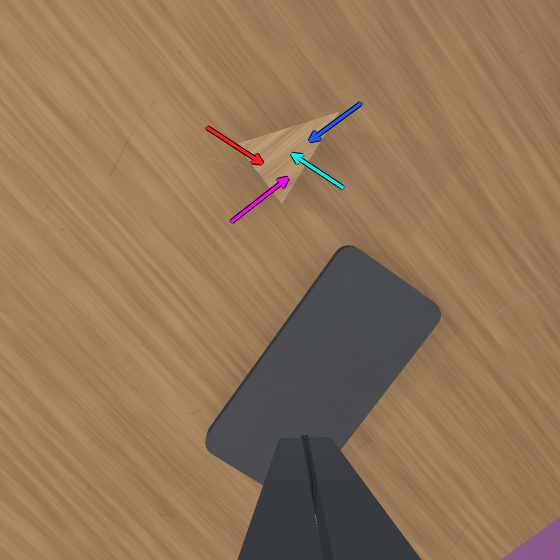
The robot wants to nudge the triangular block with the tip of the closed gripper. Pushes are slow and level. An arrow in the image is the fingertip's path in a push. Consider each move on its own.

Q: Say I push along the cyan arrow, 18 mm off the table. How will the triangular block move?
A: It slides, and turns counterclockwise by about 30° (seen from above).

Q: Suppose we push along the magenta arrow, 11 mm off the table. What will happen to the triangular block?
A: It slides, and turns counterclockwise by about 50° (seen from above).
